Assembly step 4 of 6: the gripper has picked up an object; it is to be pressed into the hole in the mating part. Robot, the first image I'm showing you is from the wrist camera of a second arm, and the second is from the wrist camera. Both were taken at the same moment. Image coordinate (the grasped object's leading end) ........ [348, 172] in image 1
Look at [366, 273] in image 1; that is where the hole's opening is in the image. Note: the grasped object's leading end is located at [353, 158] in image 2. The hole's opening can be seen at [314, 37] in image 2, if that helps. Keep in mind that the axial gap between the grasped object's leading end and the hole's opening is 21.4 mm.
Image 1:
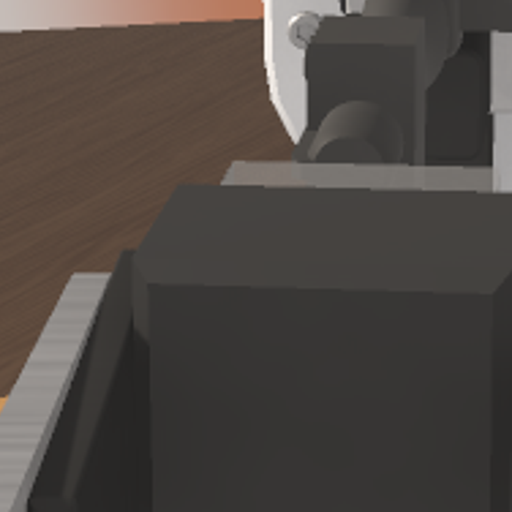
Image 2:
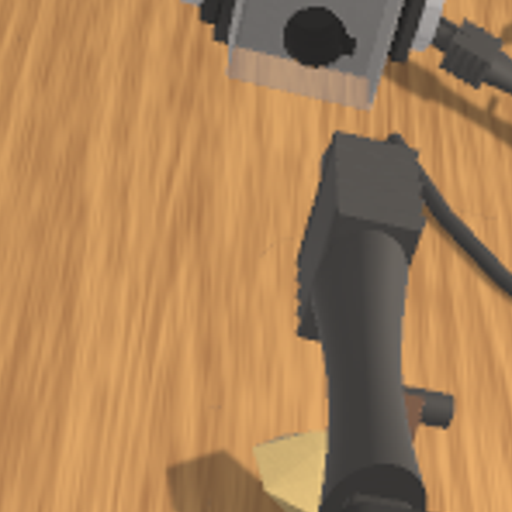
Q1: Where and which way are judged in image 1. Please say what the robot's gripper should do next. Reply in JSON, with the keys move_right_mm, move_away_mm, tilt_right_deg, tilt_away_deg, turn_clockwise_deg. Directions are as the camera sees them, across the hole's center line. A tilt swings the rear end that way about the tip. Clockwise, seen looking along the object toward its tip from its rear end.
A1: {"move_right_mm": 3.2, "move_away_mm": -1.1, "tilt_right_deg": 0, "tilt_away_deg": -1, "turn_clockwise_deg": 0}

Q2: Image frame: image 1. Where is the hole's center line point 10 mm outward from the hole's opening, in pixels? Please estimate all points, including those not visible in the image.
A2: [382, 222]

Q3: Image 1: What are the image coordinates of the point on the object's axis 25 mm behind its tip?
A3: [381, 90]

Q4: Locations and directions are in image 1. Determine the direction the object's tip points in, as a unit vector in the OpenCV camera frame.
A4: [-0.09, 0.19, -0.98]

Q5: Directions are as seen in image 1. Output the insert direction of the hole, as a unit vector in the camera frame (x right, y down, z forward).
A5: [-0.09, 0.21, -0.97]

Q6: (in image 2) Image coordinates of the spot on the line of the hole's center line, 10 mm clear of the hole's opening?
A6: [316, 87]

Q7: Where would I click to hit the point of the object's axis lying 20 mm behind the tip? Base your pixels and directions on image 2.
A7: [359, 288]

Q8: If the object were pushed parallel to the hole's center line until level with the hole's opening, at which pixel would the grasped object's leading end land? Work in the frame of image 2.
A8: [346, 45]

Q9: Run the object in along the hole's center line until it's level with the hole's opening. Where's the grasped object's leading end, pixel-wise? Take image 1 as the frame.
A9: [311, 272]
